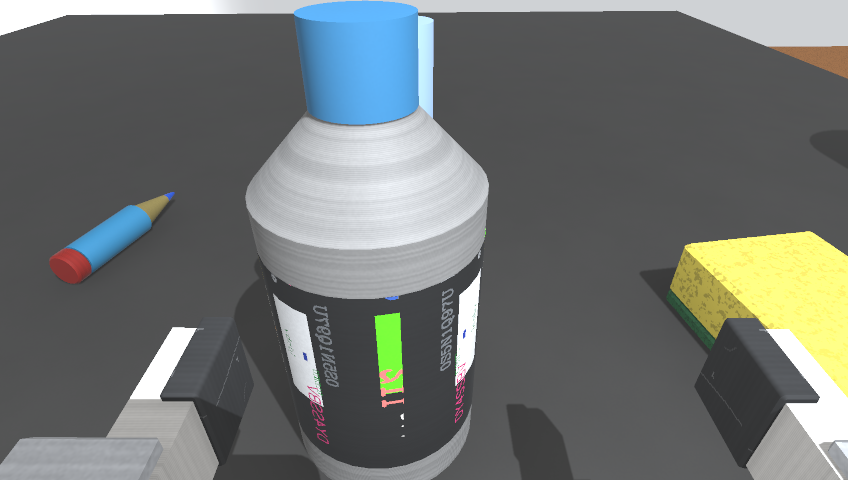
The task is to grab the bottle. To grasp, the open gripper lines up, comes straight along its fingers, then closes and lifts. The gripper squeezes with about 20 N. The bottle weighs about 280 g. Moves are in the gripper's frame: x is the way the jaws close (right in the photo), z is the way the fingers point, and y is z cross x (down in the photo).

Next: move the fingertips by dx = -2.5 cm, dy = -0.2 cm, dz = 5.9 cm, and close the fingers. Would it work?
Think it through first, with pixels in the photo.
Open fingertips: (222, 204) and (536, 204)
Their height above the table: 8.8 cm
Way in: clear.
The fingers overlap it by 4.2 cm from their tips.
Width at the pads: 6.5 cm
Once gripped, the pads press on it head-on.
Weight: about 280 g
Center of mass: (378, 296)
The pads can hold that.
Answer: Yes.

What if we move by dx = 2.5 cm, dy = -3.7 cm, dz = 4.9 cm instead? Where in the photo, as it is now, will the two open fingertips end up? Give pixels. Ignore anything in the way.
(375, 101) and (763, 100)

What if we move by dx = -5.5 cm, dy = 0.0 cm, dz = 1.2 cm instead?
(26, 314) and (444, 314)

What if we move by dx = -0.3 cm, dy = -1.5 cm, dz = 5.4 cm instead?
(282, 172) and (624, 172)

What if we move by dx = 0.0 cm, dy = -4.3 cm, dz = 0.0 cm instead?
(189, 167) and (793, 167)

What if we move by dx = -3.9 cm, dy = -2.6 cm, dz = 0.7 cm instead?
(32, 231) and (531, 231)

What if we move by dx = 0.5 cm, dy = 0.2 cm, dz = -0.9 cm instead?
(257, 395) and (752, 396)
